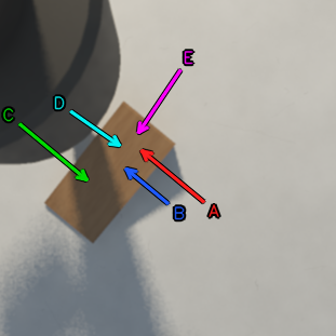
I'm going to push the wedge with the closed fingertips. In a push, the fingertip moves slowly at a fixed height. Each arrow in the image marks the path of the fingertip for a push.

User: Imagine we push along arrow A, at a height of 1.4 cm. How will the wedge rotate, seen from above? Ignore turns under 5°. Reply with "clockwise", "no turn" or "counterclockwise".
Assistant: counterclockwise
